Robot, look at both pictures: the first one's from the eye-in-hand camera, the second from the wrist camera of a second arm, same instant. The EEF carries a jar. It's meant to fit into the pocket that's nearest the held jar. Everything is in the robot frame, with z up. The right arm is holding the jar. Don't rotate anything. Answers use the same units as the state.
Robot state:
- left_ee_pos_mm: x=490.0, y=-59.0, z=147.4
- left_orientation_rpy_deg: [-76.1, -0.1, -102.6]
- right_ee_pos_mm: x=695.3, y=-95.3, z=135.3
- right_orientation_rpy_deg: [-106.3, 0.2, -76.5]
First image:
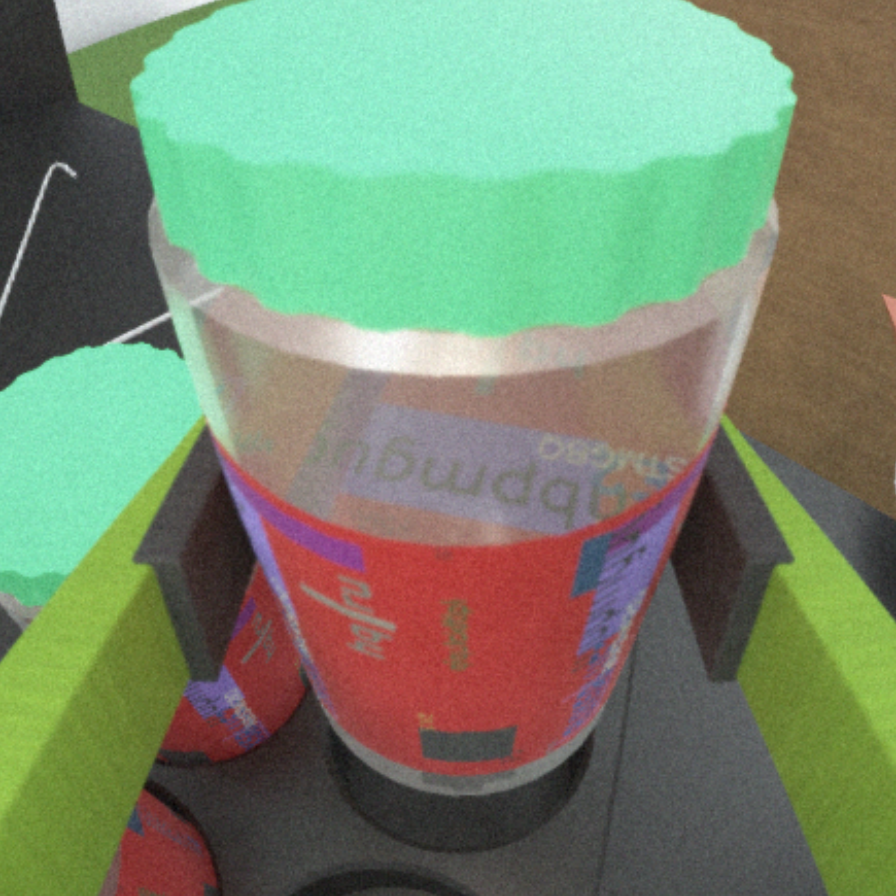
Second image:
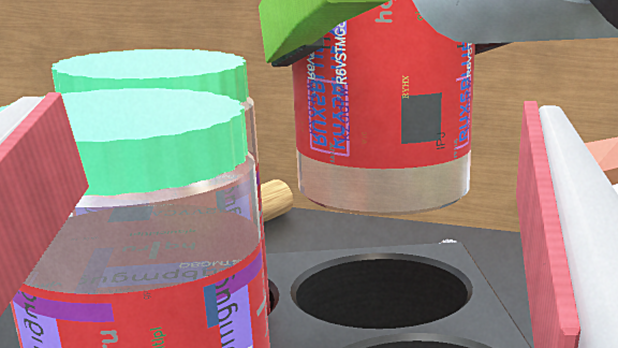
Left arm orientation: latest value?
[-76.1, -0.1, -102.6]
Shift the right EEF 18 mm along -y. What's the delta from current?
x=0.0, y=-18.0, z=0.0
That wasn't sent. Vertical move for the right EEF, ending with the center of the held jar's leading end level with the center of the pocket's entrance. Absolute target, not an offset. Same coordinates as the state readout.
x=695.3, y=-95.3, z=95.4
